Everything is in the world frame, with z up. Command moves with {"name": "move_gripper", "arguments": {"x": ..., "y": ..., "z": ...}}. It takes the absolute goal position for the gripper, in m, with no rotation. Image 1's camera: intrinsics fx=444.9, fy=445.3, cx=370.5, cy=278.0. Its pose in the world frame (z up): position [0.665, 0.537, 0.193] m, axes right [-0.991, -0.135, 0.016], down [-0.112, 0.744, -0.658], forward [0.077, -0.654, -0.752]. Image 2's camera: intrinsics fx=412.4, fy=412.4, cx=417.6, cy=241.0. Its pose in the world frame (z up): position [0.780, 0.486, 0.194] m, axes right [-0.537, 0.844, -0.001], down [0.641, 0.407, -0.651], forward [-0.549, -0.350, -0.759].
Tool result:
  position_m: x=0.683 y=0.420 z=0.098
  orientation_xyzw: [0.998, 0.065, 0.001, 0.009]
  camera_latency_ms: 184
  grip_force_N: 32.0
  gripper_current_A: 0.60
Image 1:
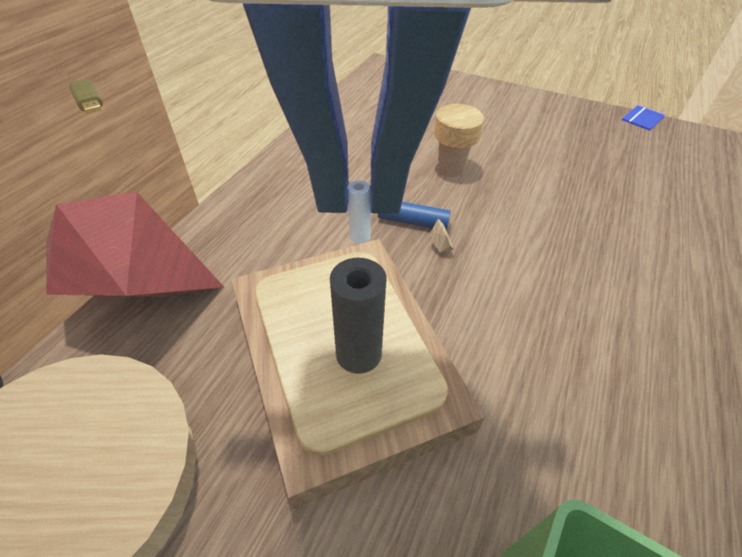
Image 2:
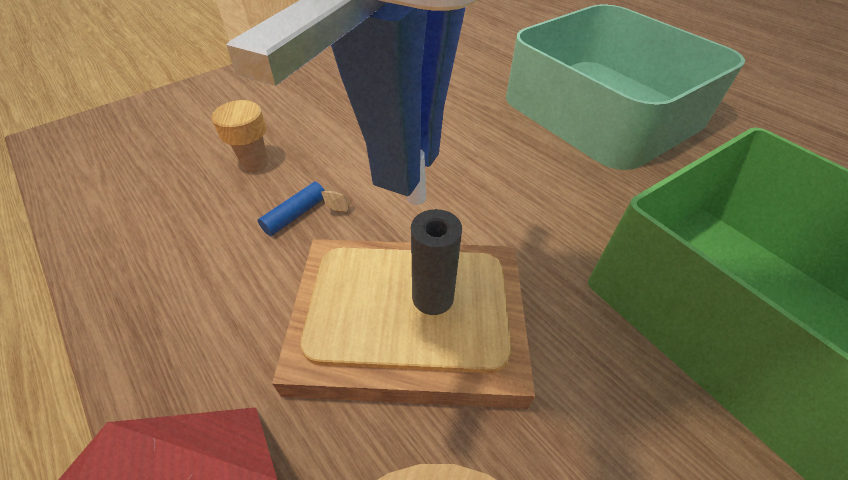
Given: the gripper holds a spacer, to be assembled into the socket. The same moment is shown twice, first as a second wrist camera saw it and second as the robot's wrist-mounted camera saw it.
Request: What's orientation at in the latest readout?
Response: [0.998, 0.065, 0.001, 0.009]
